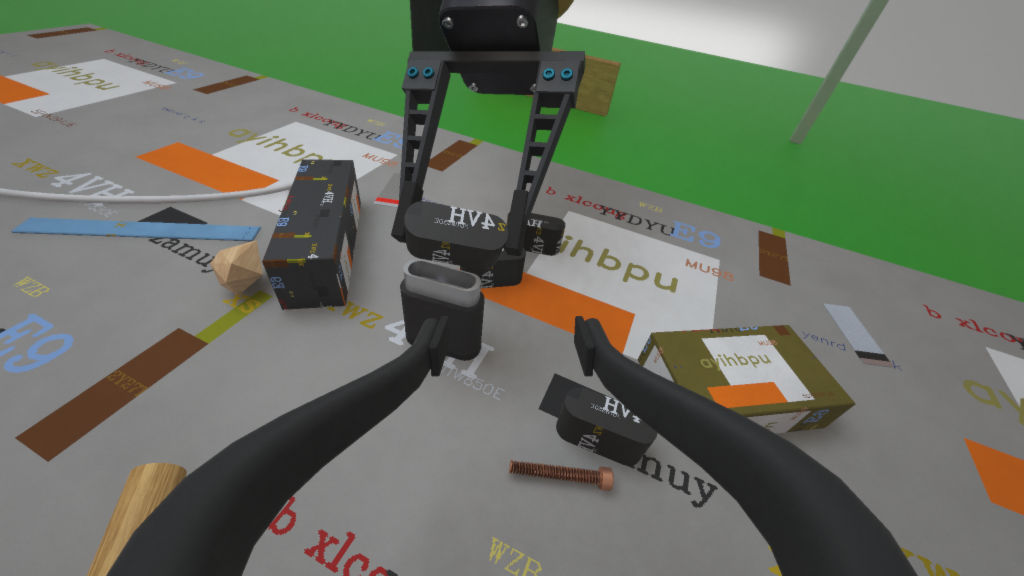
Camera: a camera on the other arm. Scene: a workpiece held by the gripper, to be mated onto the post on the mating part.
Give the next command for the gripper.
Tilt the workpiece's top 4 degrees to the left and 29 degrees further from the camera, pivoting on its bottom. Twist it 15 degrees clockwise, as seen from its top. Shift the workpiece 5.4 mm to the left and 1.2 mm nearer to the camera. Then push it straight on.
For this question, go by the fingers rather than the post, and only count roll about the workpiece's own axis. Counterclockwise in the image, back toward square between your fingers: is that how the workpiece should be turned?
No
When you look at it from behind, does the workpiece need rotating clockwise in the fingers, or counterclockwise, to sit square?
clockwise
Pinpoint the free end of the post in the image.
[441, 274]
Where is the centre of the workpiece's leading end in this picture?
[453, 248]
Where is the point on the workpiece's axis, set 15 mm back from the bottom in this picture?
[455, 234]
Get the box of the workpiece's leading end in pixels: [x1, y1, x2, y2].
[406, 226, 498, 269]
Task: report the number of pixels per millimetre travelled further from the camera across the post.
1.4
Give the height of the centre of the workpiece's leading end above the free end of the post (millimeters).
15.1 mm
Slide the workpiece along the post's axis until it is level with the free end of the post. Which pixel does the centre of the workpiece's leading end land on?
[453, 272]
